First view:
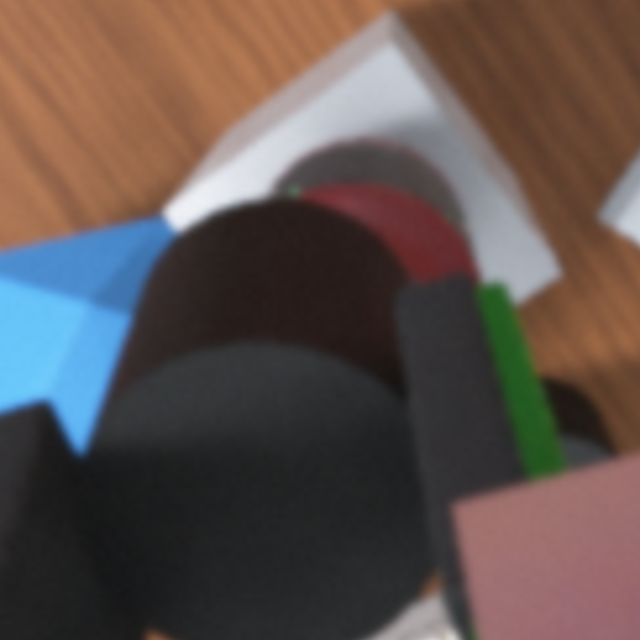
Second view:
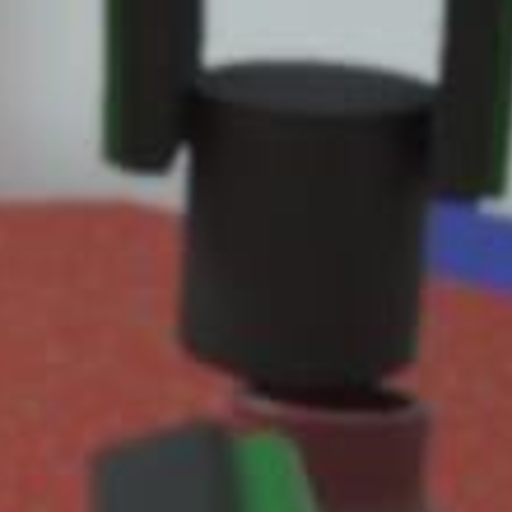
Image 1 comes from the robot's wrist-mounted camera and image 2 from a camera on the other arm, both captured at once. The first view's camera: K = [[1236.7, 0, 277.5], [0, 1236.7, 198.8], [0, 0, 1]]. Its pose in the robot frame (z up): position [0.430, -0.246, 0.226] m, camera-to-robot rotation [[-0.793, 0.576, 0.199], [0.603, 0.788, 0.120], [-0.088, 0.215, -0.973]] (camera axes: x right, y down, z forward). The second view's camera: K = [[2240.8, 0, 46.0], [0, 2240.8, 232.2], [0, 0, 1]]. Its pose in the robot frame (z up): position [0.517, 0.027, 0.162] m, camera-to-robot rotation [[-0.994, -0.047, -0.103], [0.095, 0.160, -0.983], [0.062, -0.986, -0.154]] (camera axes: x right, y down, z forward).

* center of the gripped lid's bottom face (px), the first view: (278, 329)
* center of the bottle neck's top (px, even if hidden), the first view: (349, 365)
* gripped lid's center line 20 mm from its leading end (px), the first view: (268, 436)
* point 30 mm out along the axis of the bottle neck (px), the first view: (337, 500)
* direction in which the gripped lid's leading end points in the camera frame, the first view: [0.04, -0.34, 0.94]
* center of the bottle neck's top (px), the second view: (331, 394)
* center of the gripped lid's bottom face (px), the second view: (296, 347)
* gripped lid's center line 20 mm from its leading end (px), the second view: (308, 179)
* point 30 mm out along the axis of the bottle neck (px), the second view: (353, 128)
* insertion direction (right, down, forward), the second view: [-0.06, 0.99, 0.15]
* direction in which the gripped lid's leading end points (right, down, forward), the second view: [-0.03, 0.96, 0.28]
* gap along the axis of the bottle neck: 4 mm
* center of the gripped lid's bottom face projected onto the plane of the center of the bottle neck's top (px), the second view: (294, 377)
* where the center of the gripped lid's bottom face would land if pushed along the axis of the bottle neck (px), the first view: (281, 318)

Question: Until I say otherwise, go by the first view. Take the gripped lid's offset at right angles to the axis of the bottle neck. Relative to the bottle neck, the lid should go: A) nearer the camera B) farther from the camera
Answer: B

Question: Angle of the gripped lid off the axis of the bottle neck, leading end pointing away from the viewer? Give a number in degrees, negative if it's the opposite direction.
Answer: -7

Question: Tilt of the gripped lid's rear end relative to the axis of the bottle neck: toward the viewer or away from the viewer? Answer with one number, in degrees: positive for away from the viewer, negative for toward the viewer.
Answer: +7
